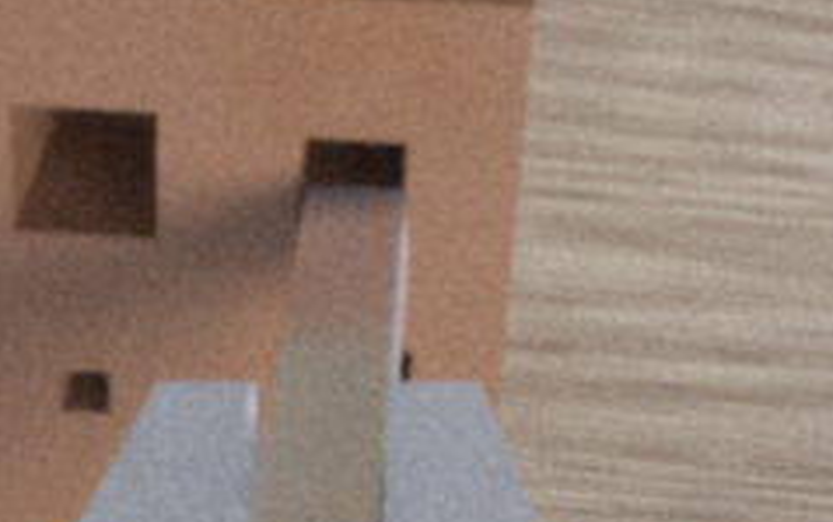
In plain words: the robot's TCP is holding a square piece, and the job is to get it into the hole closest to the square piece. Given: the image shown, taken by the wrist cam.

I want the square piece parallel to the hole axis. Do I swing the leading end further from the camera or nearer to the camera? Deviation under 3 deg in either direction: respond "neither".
neither
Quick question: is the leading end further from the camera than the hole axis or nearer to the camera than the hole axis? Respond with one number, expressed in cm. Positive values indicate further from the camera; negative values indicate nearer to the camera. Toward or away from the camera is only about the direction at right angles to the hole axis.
0.28
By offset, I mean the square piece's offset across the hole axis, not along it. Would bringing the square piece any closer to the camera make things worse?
No
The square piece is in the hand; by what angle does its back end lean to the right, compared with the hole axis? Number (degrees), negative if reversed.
-2
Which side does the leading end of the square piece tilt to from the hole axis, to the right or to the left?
Right
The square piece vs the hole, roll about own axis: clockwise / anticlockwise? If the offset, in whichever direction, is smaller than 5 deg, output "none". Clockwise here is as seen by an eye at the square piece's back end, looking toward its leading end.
none
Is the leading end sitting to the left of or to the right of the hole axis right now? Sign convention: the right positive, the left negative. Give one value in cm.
0.08
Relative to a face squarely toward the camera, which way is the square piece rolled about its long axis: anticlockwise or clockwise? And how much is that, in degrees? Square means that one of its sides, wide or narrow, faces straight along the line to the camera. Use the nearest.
Anticlockwise, 7 deg
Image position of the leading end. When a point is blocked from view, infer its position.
[357, 226]
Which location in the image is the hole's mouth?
[351, 187]
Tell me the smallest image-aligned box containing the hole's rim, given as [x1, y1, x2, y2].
[297, 138, 406, 234]
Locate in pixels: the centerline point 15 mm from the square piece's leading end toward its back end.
[342, 350]
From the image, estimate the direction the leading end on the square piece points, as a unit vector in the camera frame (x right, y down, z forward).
[0.04, -0.37, 0.93]
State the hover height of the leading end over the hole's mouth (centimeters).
0.12 cm
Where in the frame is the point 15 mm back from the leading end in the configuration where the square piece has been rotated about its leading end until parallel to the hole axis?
[349, 347]
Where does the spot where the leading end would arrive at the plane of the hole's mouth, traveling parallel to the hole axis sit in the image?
[358, 217]
